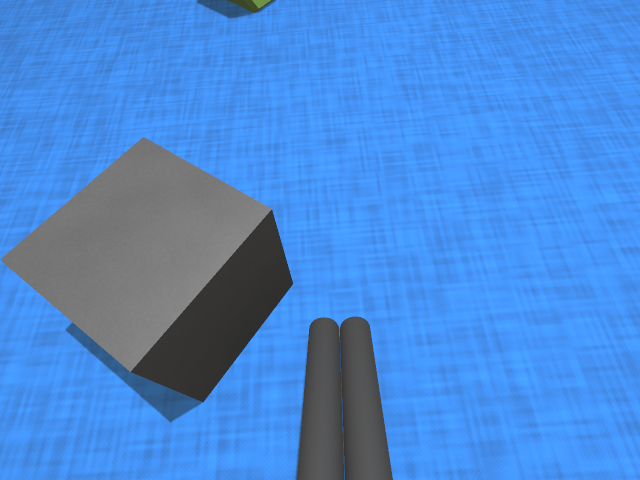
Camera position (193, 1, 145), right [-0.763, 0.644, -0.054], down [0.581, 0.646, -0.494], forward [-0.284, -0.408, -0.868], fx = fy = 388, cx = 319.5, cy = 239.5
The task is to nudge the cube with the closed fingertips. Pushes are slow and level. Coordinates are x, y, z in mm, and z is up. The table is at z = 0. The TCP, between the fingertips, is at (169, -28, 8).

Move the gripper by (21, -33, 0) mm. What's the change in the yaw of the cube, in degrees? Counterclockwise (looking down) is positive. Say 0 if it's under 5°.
0

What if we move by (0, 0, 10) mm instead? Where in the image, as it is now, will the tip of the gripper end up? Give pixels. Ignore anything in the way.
(339, 329)

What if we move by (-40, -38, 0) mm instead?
(350, 210)

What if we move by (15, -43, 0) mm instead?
(237, 281)
